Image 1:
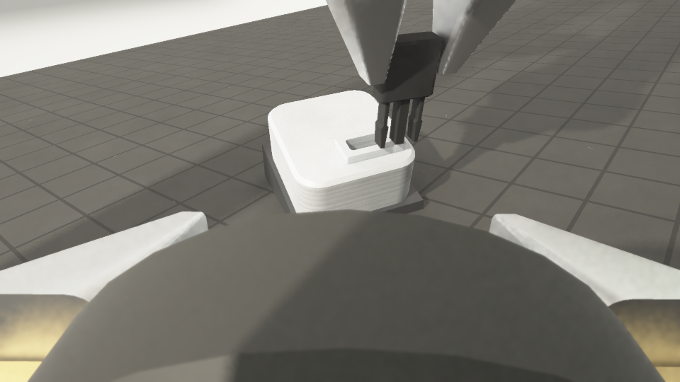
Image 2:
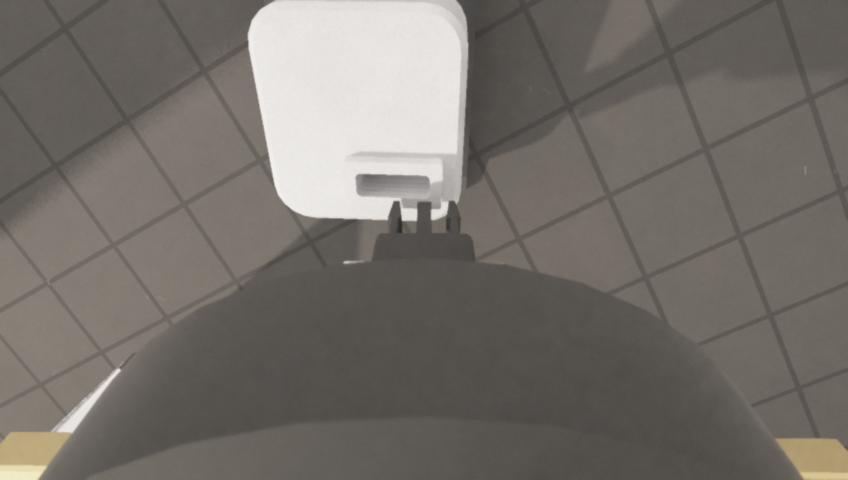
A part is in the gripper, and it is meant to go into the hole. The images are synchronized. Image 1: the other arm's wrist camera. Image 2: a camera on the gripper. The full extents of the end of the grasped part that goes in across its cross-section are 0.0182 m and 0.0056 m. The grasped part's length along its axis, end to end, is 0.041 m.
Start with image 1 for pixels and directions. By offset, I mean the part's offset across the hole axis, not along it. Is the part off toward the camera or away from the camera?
toward the camera
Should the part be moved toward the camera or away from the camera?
away from the camera
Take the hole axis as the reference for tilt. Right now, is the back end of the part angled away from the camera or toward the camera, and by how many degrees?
Away from the camera, 6 degrees
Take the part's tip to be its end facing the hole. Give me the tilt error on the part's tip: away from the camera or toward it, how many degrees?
Toward the camera, 6°
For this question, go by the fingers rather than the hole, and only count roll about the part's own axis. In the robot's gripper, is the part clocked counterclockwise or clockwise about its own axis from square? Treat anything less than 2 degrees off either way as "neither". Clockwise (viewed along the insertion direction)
neither
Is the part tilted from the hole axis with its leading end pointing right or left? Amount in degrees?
0 degrees
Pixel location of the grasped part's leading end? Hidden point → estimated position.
(396, 141)
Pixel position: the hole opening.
(370, 140)
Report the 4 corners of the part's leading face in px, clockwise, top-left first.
(374, 141), (410, 134), (417, 141), (380, 148)
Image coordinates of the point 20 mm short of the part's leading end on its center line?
(402, 95)
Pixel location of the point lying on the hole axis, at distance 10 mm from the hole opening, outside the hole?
(372, 119)
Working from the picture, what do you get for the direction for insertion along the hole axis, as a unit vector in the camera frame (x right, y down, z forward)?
[-0.03, 0.69, 0.72]
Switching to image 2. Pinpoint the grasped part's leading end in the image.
(424, 210)
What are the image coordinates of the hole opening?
(392, 186)
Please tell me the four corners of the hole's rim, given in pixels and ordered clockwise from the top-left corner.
(354, 173), (430, 175), (429, 199), (356, 196)
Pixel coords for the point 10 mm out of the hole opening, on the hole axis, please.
(388, 205)
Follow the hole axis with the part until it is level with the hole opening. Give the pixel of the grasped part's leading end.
(424, 206)
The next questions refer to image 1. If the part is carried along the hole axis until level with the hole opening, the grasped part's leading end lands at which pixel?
(395, 144)
